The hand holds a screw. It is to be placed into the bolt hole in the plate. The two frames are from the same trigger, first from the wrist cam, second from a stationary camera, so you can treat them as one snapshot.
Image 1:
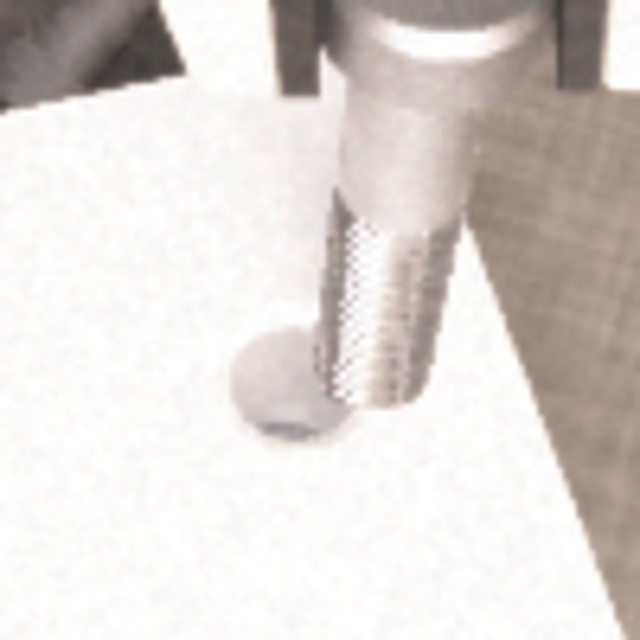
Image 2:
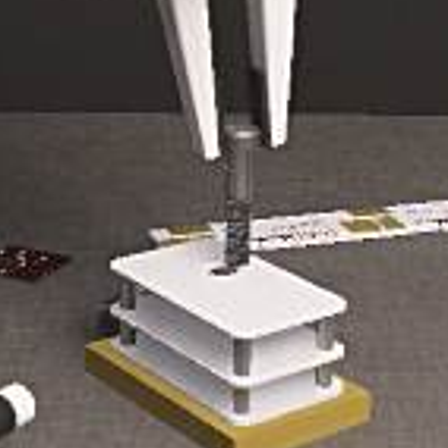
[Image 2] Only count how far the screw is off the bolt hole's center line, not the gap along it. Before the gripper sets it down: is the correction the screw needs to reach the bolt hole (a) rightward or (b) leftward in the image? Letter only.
b
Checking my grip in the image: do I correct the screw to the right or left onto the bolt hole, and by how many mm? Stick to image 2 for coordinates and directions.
Left, 4.6 mm
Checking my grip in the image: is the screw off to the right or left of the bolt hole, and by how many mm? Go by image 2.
Right, 4.6 mm
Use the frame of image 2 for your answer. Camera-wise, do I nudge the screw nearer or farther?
nearer
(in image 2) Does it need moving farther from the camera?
No.
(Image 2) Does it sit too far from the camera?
Yes.
